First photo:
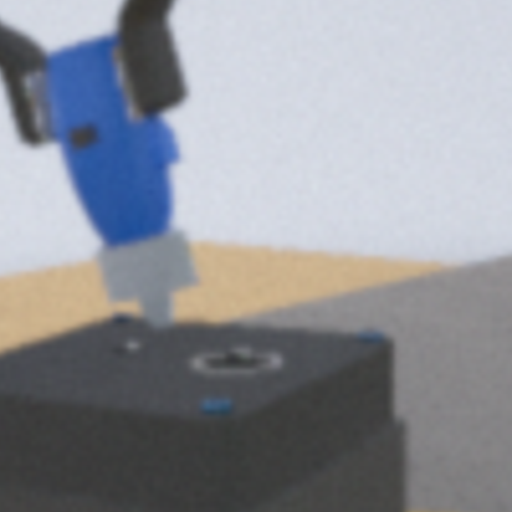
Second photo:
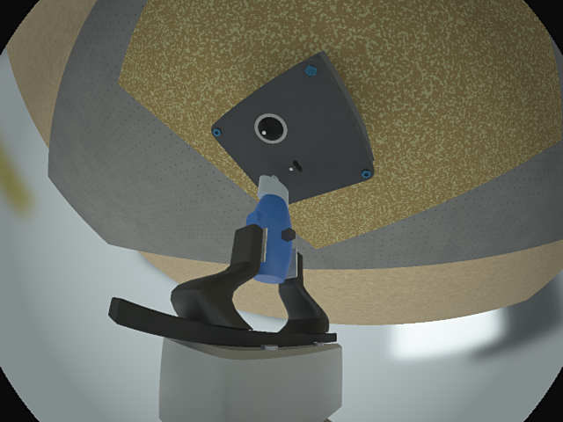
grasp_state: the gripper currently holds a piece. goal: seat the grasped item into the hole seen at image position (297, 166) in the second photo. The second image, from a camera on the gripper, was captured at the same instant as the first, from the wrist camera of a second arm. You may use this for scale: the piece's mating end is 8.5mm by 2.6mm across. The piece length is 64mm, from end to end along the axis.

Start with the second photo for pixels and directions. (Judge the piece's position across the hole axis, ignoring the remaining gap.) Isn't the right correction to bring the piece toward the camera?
Yes
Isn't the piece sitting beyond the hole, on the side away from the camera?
Yes
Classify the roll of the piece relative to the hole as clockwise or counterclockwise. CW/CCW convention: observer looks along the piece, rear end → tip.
Counterclockwise
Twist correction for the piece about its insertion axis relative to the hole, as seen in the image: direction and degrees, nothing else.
clockwise 8°
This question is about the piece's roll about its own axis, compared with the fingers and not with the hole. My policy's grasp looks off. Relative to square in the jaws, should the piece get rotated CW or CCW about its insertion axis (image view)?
CW
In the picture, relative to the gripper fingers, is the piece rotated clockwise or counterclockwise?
It's rotated counterclockwise.
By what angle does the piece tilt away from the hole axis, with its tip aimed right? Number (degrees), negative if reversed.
-13
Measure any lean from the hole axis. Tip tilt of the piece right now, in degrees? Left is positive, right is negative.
+13°
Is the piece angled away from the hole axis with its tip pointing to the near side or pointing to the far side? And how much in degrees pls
2° to the near side
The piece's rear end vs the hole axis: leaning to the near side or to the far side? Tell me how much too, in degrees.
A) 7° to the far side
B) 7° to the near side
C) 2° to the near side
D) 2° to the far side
D
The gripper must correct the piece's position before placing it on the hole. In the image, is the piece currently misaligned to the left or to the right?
To the left
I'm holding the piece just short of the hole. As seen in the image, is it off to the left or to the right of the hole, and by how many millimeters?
To the left, 11 mm
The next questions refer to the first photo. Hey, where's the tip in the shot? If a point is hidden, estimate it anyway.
(163, 326)
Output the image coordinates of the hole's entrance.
(122, 350)
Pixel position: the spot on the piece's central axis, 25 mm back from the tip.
(132, 218)
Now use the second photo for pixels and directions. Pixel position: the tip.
(275, 177)
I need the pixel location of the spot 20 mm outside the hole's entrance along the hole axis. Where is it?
(290, 188)
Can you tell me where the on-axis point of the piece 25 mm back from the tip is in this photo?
(273, 209)
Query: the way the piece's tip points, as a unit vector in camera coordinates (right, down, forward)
[0.03, -0.81, 0.59]
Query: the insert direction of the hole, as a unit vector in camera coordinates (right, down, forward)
[0.23, -0.73, 0.65]
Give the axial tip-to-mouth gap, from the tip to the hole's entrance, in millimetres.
2
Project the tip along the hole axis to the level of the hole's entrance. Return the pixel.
(276, 174)
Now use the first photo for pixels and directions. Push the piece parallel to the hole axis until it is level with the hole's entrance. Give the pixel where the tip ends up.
(163, 336)
